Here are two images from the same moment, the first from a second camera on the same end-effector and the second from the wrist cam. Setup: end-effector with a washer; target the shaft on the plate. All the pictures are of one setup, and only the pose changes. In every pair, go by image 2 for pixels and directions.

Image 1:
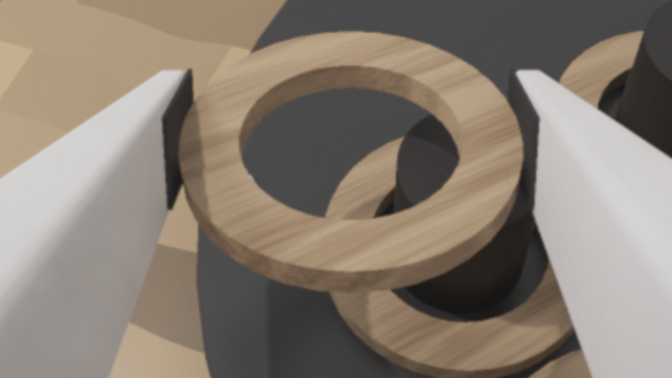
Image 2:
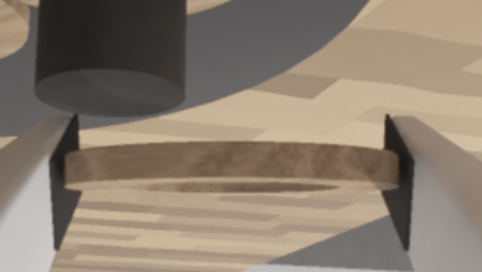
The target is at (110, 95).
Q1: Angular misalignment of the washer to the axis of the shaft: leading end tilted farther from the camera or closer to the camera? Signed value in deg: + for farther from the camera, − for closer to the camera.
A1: -10

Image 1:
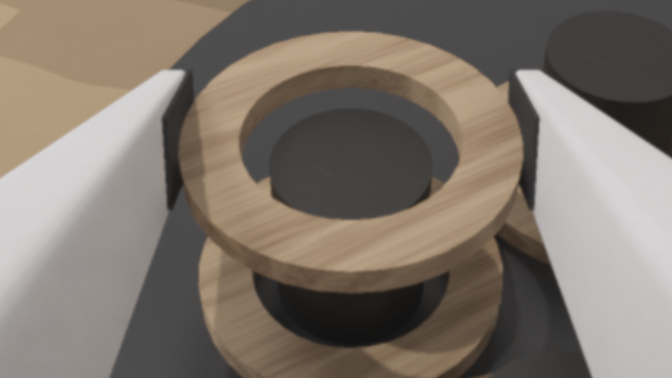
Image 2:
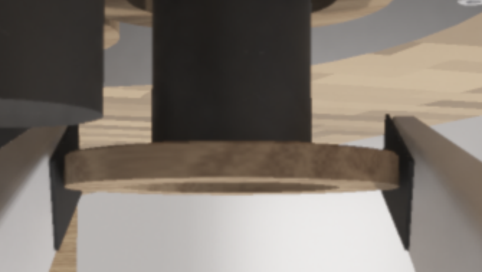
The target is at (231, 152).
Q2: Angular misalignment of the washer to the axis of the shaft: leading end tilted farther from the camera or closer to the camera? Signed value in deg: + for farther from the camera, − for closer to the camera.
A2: 0

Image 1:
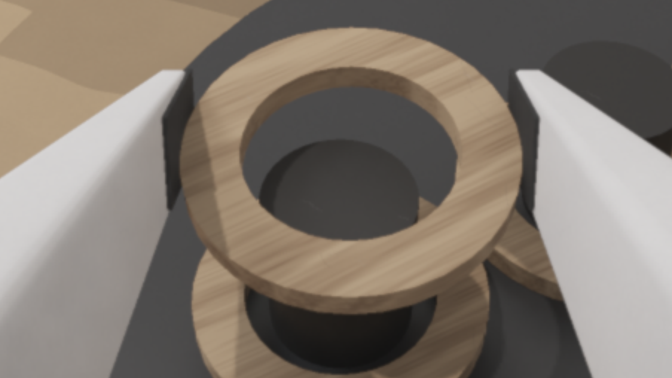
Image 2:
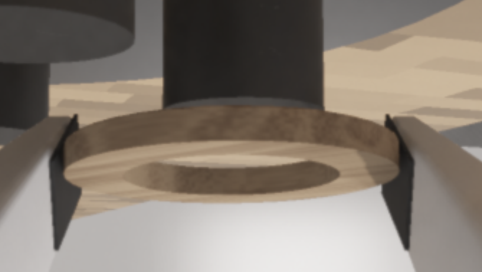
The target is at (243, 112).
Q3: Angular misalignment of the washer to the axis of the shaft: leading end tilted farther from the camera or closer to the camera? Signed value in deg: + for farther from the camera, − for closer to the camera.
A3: 5

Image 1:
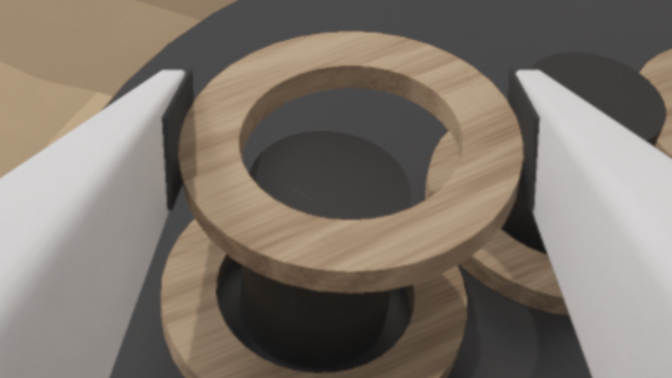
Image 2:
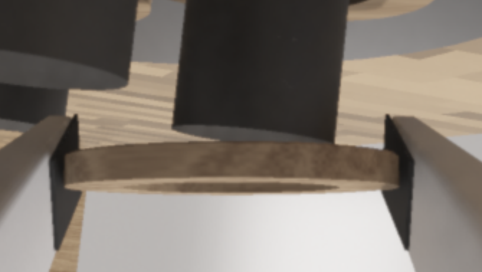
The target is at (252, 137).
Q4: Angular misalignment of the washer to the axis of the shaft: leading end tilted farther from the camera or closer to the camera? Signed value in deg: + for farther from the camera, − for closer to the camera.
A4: 1
